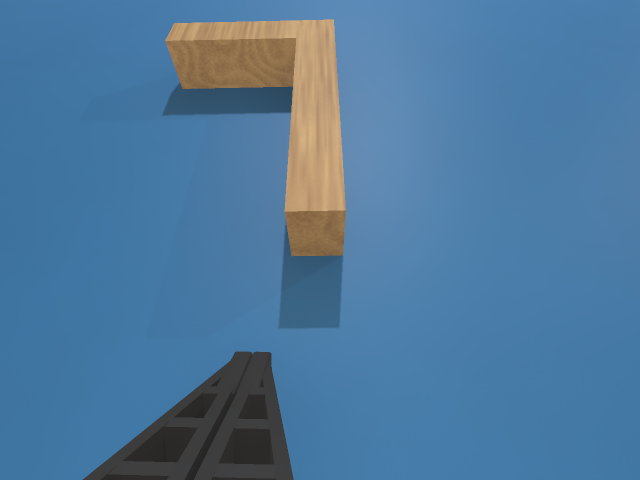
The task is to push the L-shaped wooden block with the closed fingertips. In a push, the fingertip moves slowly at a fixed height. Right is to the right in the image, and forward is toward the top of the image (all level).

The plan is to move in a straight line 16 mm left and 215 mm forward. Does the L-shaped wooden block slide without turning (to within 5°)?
No.

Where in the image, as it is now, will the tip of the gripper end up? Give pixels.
[263, 47]

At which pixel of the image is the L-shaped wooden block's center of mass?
[287, 94]
